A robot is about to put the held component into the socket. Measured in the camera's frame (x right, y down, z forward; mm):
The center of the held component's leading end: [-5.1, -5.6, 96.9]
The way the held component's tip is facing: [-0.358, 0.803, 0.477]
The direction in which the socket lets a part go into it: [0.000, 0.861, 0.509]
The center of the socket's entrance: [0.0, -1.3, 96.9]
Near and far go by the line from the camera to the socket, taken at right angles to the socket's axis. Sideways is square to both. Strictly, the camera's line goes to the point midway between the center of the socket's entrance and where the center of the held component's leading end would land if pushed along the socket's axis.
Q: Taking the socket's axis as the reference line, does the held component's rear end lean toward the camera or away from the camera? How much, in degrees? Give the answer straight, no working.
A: toward, 1 deg
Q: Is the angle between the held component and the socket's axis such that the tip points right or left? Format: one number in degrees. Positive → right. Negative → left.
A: -21
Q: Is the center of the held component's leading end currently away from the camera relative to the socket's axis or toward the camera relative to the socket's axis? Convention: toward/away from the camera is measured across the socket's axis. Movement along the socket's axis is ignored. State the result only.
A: away
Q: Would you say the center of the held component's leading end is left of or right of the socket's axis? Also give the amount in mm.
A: left, 5.0 mm
